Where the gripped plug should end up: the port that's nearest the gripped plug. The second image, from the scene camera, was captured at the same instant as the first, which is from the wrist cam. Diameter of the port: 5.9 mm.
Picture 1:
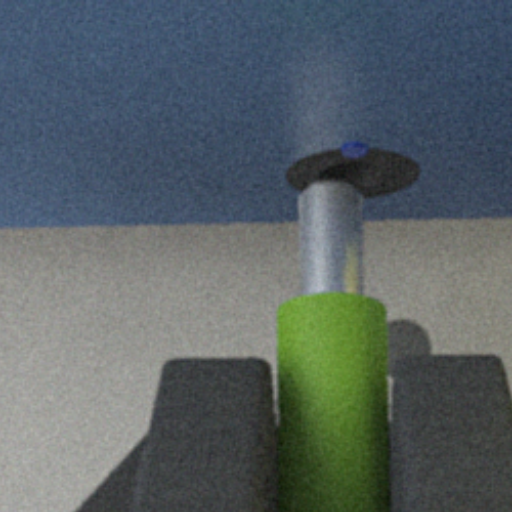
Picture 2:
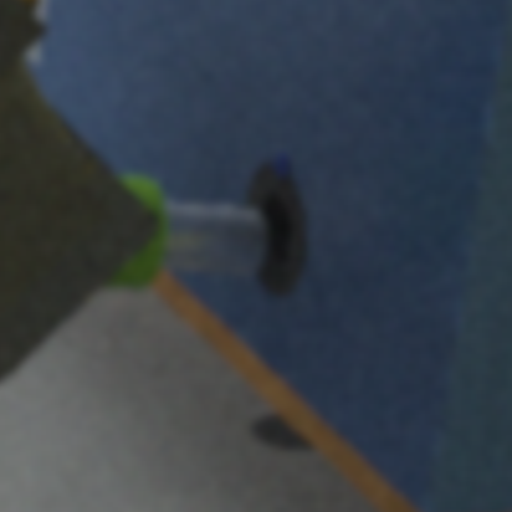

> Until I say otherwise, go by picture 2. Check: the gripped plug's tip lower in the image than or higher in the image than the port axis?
lower
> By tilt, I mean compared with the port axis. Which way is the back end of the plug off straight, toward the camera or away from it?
Toward the camera, by 3°.
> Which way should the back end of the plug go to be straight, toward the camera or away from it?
Away from the camera, by 3°.
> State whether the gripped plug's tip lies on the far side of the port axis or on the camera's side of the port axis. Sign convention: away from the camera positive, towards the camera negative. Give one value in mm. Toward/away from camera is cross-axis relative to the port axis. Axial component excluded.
+2.6
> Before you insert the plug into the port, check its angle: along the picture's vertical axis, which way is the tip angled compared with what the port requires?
Down
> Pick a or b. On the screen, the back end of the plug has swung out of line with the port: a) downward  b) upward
b
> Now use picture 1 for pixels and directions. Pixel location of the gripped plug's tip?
[330, 190]
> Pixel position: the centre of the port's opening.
[352, 175]
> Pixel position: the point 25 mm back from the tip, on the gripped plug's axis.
[333, 475]
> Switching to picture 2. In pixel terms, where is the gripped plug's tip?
[258, 243]
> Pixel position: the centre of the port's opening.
[275, 229]
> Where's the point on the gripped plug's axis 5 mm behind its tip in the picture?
[204, 239]
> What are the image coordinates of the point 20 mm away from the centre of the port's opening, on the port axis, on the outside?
[54, 241]
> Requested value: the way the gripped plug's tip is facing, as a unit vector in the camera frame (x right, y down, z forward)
[0.94, 0.10, 0.32]
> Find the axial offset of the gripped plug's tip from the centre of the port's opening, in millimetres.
0.4 mm
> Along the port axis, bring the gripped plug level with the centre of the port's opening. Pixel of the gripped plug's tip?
[262, 243]
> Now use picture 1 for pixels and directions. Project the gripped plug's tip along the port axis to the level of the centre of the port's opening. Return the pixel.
[330, 185]
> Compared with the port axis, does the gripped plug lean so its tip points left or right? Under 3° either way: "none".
none
